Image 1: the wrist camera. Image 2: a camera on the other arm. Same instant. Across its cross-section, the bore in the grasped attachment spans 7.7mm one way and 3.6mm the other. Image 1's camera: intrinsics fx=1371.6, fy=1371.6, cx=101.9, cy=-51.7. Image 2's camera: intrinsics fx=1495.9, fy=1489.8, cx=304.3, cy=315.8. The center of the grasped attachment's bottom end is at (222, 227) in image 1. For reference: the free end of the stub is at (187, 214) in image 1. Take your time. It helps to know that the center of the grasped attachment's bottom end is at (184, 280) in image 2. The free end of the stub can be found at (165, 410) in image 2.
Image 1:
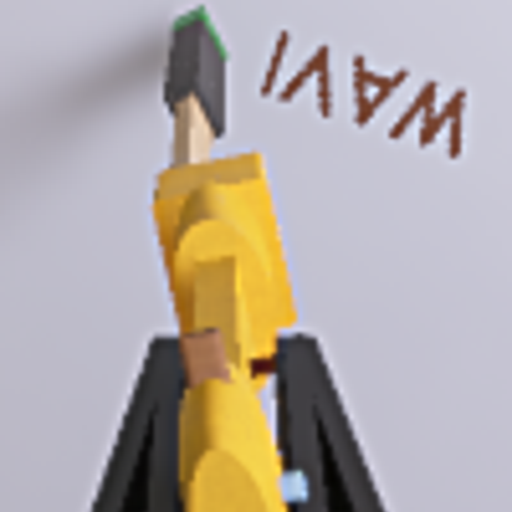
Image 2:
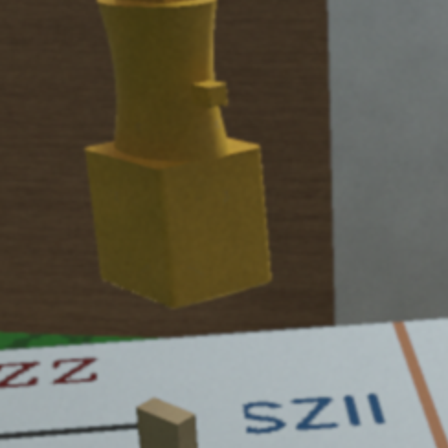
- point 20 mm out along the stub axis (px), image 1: (183, 271)
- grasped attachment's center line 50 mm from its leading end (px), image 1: (227, 357)
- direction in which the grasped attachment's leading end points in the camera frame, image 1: [0.08, -0.06, 1.00]
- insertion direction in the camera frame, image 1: [0.09, -0.19, 0.98]
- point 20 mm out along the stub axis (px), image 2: (153, 266)
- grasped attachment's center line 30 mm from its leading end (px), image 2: (159, 41)
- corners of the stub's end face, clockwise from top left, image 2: (135, 407), (153, 396), (195, 413), (177, 424)
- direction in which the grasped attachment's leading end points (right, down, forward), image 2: [0.07, 0.94, 0.32]
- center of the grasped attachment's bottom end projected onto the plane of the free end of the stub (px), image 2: (192, 386)
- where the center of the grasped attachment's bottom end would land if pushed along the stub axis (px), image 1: (222, 187)
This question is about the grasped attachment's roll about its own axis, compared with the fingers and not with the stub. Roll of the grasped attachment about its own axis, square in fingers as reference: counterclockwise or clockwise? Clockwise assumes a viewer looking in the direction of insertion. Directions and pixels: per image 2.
counterclockwise
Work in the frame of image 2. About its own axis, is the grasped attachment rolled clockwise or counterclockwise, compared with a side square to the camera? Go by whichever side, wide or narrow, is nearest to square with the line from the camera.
counterclockwise
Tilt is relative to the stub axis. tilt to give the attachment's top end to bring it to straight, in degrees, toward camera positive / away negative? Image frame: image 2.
+7°
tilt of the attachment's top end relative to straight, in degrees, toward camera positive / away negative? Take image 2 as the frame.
-7°
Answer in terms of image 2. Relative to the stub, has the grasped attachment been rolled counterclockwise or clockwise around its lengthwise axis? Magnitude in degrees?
clockwise, 14°
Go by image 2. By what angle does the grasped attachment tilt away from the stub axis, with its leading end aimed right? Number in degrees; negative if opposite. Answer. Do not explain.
2
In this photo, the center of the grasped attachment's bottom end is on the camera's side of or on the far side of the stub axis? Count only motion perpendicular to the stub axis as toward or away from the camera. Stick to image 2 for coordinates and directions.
far side
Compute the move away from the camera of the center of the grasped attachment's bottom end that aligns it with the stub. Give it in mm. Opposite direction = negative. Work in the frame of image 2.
-5.7
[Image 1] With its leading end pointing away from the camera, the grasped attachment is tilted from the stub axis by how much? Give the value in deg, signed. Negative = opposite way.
8
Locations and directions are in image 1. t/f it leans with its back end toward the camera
true
